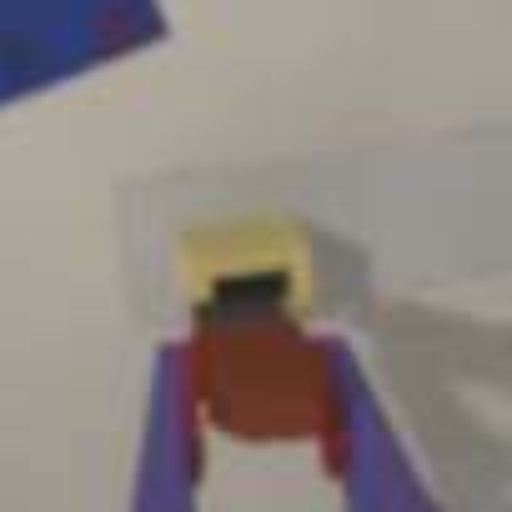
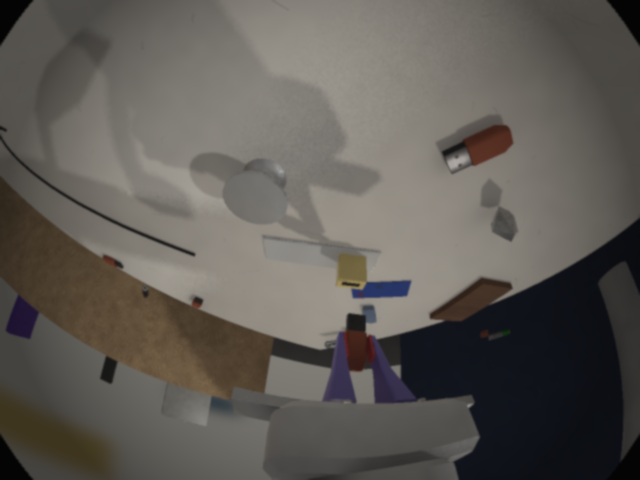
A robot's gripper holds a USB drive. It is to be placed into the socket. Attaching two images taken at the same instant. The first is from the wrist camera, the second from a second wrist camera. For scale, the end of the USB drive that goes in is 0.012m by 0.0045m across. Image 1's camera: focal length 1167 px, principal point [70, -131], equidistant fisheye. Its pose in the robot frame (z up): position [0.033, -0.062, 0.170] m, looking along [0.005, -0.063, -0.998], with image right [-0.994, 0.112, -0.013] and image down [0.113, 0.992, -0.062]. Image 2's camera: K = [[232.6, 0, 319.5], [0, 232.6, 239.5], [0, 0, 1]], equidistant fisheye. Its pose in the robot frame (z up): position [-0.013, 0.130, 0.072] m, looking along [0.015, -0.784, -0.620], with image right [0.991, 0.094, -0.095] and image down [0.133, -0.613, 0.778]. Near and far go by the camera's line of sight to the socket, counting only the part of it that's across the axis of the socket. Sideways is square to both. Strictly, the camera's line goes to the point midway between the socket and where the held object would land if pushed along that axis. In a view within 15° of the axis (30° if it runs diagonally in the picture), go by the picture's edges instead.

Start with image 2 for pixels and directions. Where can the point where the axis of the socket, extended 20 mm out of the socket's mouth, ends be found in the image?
[349, 312]

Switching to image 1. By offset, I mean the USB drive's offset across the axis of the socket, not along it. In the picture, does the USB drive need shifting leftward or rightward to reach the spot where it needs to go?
It needs shifting rightward.

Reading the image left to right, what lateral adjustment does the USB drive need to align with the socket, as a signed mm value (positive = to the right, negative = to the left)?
+3.7 mm

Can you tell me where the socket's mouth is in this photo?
[251, 288]

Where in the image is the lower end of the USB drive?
[235, 315]

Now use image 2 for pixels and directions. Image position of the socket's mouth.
[350, 284]

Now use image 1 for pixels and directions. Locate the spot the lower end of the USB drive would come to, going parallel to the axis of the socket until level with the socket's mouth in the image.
[218, 273]

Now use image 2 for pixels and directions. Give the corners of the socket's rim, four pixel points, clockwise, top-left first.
[342, 281], [360, 283], [359, 287], [341, 285]

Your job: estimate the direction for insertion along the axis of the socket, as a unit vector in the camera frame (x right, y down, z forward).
[0.10, -0.78, 0.62]

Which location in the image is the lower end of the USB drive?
[356, 315]

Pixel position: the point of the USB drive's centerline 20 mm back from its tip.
[355, 344]

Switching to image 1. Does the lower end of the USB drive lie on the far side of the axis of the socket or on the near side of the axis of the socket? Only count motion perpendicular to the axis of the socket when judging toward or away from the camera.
Near side

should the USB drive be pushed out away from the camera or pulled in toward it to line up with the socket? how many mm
pushed out away from the camera, 4.4 mm

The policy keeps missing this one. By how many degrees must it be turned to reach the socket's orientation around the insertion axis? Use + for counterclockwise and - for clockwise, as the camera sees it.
6°

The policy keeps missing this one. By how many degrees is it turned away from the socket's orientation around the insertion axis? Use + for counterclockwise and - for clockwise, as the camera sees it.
-6°

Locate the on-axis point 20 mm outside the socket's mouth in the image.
[272, 330]

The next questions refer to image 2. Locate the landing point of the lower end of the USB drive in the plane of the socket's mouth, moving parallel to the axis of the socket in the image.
[356, 287]

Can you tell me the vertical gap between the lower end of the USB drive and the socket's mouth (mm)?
20.4
